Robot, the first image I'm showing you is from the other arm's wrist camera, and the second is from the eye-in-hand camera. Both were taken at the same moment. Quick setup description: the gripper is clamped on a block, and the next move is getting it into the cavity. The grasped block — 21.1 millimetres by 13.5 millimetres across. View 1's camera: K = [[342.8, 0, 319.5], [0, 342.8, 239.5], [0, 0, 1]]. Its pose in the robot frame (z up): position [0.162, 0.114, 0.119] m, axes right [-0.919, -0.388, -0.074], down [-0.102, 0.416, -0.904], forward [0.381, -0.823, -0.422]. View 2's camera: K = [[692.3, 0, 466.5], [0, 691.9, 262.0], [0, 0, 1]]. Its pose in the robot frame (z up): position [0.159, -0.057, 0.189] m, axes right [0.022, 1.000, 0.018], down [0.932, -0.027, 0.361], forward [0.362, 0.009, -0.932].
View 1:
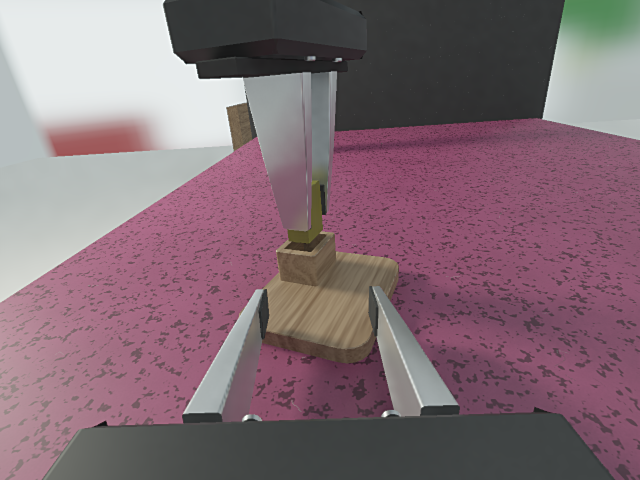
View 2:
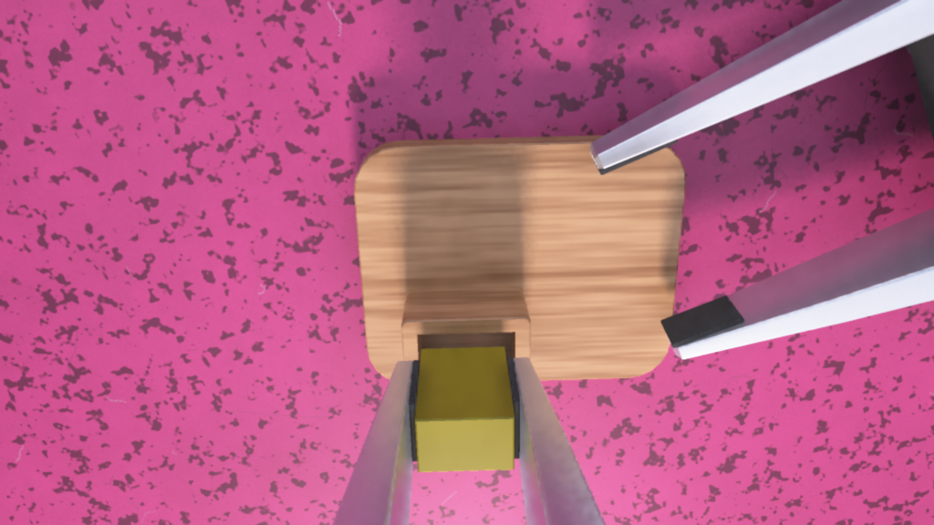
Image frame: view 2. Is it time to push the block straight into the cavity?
Yes. It's lined up and straight, so guide it straight in.
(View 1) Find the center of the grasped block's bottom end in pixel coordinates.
[306, 235]
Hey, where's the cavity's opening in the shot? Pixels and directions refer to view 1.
[306, 241]
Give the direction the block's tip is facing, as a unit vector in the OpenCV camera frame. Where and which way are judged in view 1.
[0.07, 0.90, 0.42]
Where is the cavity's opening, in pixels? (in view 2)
[467, 363]
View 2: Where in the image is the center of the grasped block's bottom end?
[463, 370]
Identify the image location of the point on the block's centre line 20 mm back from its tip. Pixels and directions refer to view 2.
[464, 414]
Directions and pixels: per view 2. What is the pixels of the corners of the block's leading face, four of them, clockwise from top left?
[421, 348], [504, 346], [504, 392], [423, 394]
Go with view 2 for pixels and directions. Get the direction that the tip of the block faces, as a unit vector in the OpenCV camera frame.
[-0.02, -0.36, 0.93]
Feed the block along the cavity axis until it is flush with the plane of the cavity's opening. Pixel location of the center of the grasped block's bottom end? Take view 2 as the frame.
[463, 363]
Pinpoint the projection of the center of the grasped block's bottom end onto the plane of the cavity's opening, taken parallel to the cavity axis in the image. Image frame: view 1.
[306, 240]
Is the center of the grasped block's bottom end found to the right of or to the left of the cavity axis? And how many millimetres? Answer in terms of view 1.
right, 0.4 mm
